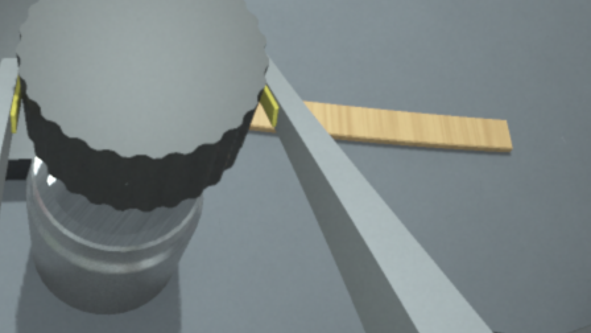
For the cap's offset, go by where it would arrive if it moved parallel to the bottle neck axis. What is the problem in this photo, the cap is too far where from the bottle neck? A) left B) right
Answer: B
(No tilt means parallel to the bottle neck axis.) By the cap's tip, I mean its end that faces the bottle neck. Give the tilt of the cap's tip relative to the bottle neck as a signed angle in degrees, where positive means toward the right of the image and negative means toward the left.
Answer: +2°
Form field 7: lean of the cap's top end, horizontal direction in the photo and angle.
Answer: Left, 2°
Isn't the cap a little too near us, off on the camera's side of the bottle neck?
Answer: No
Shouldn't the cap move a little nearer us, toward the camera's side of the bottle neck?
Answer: Yes
